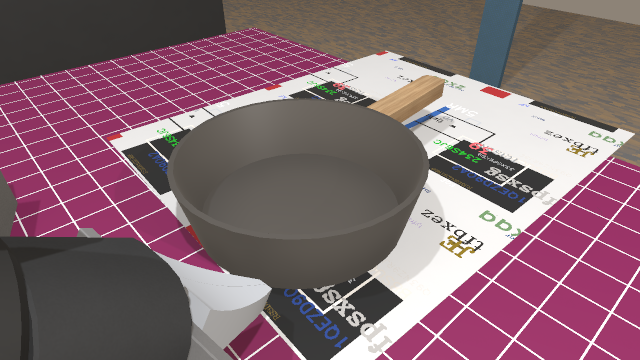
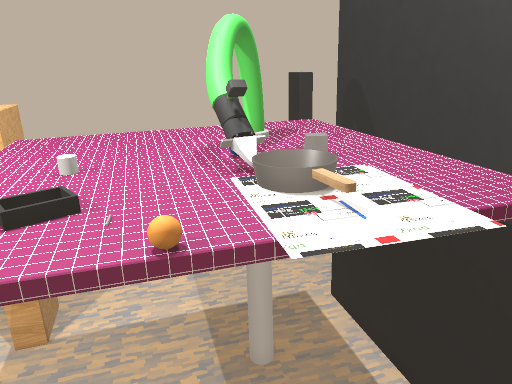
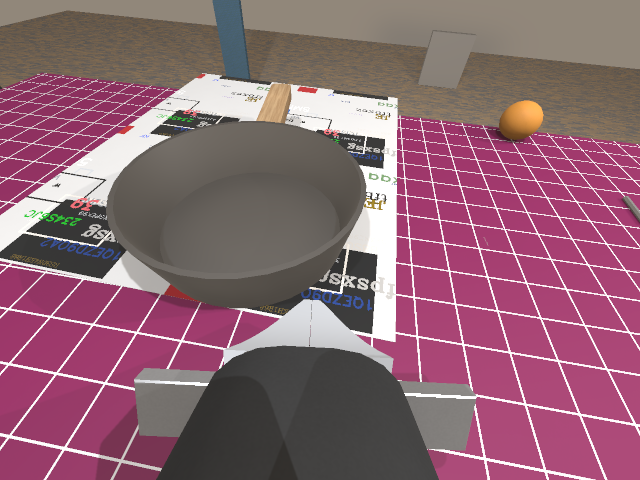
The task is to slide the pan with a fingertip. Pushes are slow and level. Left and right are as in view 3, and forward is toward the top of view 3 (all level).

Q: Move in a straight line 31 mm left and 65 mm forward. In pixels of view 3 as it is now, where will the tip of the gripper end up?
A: (269, 223)

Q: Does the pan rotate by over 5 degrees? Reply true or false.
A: false
